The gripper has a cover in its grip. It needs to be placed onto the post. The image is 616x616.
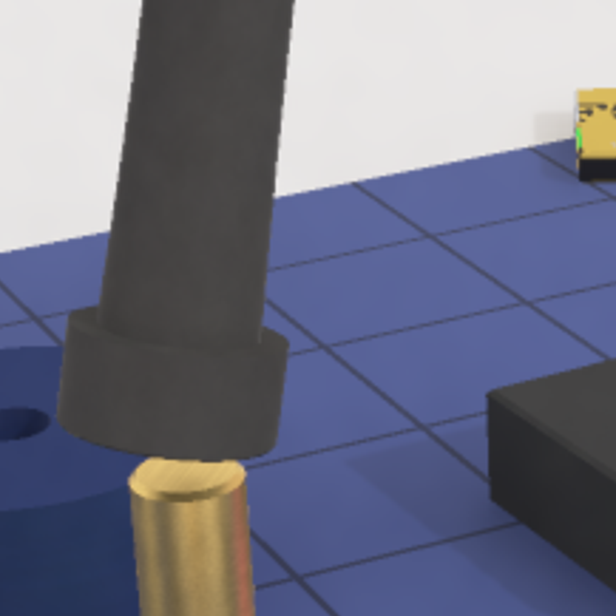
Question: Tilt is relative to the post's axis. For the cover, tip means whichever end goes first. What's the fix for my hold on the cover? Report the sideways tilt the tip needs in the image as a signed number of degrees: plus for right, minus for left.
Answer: 11.2°
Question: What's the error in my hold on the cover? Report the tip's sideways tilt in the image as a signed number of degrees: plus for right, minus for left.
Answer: -11.2°
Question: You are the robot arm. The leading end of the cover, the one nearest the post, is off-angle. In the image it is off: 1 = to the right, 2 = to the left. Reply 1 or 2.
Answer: 2
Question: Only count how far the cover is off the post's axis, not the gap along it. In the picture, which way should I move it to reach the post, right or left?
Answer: right
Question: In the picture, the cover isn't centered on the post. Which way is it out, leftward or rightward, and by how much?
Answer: Leftward, 1.4 mm
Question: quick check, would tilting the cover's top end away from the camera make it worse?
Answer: yes
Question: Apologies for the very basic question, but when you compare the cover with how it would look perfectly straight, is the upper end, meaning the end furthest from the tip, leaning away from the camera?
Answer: Yes
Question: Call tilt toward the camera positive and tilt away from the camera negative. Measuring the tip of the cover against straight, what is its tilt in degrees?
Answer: +9.7°
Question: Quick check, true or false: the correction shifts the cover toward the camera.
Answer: False
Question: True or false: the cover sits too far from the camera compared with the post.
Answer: False
